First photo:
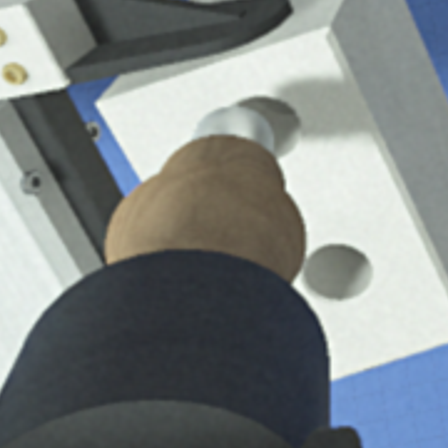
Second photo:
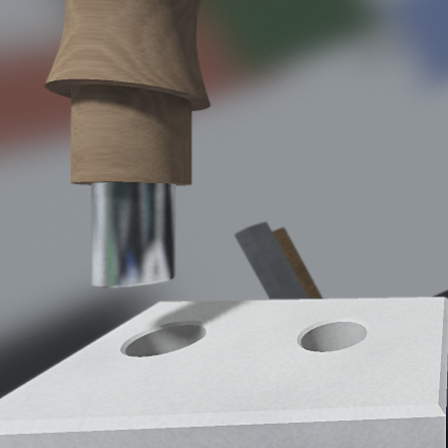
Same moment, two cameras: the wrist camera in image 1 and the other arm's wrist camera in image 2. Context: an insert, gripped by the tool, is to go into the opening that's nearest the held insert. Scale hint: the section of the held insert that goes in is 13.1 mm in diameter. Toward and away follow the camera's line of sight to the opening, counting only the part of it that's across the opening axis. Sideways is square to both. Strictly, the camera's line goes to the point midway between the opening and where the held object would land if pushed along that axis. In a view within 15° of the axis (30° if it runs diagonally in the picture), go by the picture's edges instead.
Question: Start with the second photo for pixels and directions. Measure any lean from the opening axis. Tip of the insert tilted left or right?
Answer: Left
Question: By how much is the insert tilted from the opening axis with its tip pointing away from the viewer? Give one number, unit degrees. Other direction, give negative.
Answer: -10
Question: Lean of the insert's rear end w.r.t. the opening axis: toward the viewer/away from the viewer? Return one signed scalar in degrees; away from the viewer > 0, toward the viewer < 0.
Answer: 10
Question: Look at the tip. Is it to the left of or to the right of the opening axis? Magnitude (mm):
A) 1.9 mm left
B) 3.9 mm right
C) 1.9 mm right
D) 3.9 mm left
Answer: D
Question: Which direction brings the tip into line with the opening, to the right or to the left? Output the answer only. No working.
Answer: Right
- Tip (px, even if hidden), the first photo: (233, 140)
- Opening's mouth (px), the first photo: (262, 130)
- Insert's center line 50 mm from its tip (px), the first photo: (198, 293)
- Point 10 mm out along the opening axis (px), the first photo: (249, 156)
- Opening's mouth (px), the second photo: (167, 337)
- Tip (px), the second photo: (135, 281)
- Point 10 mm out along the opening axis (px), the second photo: (161, 292)
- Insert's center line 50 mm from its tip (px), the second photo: (135, 38)
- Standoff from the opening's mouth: 12.3 mm
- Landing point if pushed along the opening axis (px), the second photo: (142, 338)
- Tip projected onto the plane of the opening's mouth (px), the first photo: (251, 108)
